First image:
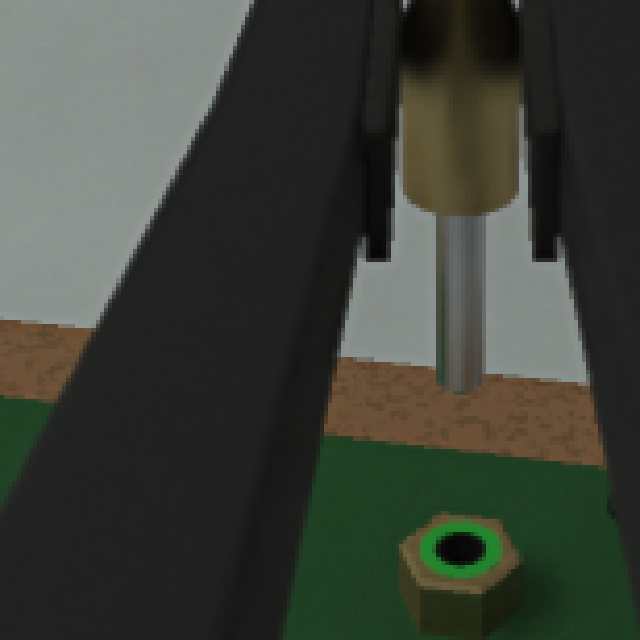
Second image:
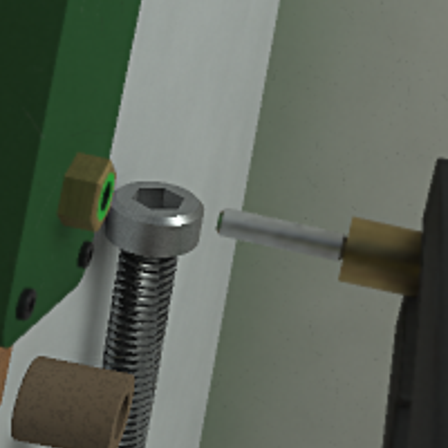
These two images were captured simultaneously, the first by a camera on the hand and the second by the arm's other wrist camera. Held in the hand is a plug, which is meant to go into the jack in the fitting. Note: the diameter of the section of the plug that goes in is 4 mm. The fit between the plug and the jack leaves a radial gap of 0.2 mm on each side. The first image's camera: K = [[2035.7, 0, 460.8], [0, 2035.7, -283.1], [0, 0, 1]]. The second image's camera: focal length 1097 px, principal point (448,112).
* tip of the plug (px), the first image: (460,384)
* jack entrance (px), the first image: (460,549)
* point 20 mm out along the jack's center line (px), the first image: (460,339)
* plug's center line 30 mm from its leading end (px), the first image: (461,46)
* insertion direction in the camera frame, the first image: [0.00, 0.96, 0.29]
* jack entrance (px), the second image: (105,196)
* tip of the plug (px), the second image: (218,220)
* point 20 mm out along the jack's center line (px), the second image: (248,227)
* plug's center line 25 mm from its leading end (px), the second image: (393,259)
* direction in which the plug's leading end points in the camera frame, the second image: [-0.97, -0.22, -0.06]
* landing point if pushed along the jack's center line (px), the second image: (105,196)
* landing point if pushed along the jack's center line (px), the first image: (460,549)

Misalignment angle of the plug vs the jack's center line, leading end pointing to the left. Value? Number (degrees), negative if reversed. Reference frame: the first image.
0
